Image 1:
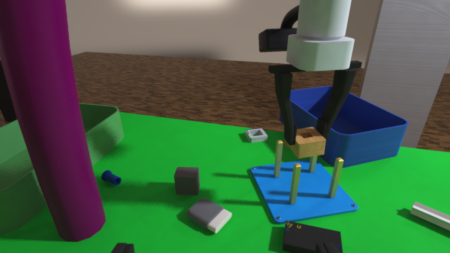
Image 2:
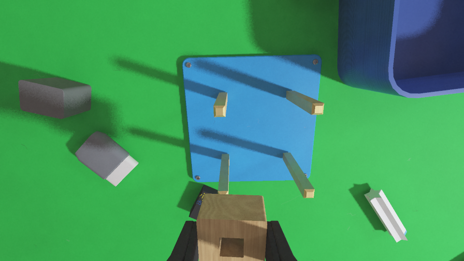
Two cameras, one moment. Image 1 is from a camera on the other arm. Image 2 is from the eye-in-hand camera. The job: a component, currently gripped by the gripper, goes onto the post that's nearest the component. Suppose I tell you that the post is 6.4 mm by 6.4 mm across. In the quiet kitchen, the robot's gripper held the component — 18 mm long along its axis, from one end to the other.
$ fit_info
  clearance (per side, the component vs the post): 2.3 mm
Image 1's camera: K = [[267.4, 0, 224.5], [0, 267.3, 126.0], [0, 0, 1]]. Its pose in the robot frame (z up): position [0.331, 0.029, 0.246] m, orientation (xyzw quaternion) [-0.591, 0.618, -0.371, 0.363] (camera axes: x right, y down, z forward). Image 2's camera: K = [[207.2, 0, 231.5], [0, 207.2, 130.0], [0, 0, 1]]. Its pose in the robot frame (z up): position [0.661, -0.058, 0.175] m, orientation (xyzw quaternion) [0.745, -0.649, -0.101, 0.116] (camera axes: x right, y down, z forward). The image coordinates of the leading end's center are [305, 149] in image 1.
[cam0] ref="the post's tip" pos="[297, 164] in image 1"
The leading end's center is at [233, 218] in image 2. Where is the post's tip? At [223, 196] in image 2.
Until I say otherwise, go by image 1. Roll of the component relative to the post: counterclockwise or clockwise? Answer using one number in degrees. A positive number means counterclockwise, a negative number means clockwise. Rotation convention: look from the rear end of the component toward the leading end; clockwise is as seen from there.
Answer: -1.4

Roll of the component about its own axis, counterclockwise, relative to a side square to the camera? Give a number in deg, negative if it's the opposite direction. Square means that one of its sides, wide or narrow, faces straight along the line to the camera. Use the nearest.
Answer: +27.4

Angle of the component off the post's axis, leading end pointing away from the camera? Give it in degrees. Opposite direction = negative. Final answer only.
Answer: +1.8

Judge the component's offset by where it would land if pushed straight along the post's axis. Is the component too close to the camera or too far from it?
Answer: Too far

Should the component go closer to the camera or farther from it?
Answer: Closer

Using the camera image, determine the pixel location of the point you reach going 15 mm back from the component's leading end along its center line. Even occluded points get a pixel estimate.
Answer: [306, 137]

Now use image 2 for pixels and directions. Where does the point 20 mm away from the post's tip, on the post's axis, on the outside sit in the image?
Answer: [221, 219]

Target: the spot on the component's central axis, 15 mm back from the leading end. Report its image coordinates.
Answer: [231, 241]

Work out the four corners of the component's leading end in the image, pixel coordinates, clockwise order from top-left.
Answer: [204, 193], [263, 195], [261, 242], [206, 239]

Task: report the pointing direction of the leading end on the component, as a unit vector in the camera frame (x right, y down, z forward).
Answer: [0.06, -0.31, 0.95]

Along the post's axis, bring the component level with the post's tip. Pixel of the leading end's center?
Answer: [233, 196]

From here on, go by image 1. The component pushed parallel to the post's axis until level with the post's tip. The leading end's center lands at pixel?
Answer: [302, 163]
